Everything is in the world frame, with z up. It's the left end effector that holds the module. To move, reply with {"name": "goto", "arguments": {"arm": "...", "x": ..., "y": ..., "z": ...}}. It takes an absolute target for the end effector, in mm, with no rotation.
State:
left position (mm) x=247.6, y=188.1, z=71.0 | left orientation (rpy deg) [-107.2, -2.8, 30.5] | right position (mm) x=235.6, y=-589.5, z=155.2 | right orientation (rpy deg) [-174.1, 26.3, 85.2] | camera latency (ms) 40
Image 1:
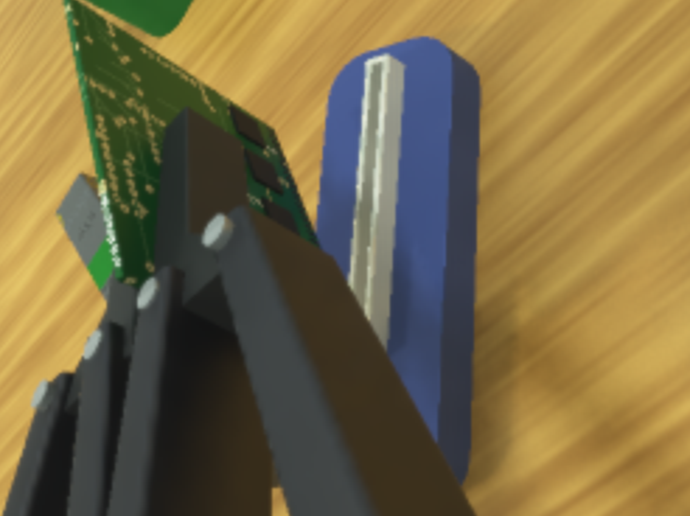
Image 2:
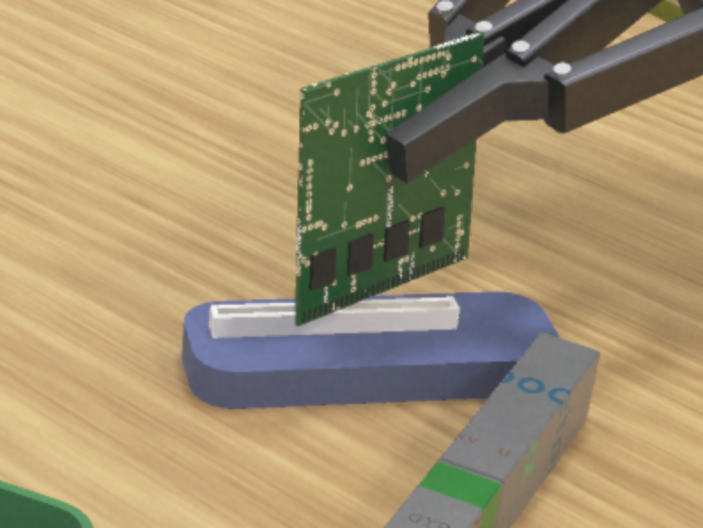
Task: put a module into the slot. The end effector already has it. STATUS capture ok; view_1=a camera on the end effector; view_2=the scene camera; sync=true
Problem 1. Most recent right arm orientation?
[-174.1, 26.3, 85.2]
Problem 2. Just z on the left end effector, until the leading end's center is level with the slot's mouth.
{"name": "goto", "arguments": {"arm": "left", "x": 247.6, "y": 188.1, "z": 62.2}}
